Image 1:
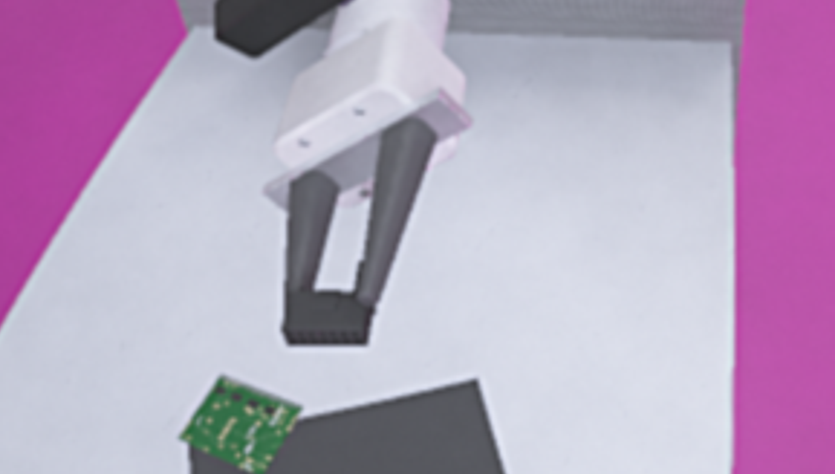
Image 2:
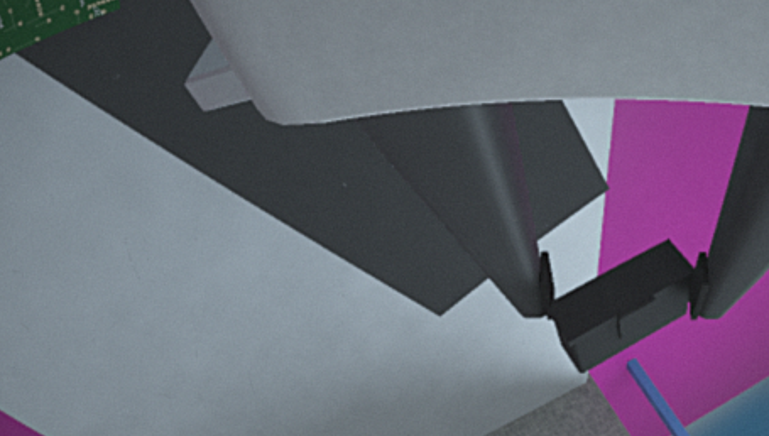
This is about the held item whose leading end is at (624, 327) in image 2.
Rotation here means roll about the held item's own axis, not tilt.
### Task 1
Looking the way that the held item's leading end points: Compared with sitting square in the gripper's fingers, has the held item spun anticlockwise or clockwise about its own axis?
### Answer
Anticlockwise
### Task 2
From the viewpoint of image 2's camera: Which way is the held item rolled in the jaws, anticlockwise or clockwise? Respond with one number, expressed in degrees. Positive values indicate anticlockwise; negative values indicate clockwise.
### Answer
+31
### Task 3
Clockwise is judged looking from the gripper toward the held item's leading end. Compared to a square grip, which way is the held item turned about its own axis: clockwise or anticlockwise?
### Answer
Anticlockwise
